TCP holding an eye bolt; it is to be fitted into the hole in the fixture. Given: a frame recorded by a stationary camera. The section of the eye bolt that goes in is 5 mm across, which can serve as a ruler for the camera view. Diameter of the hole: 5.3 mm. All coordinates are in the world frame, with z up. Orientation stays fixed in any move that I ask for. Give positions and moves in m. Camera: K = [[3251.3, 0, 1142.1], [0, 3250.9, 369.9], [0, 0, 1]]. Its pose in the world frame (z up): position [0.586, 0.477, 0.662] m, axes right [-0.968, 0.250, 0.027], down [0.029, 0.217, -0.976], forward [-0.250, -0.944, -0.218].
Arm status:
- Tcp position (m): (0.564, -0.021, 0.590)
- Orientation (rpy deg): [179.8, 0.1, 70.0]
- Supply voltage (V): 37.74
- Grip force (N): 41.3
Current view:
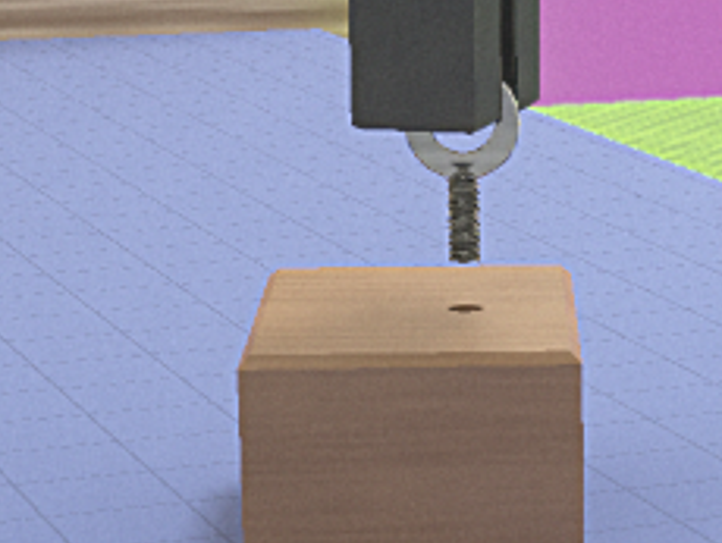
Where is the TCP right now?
(0.564, -0.021, 0.590)
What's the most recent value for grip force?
41.3 N
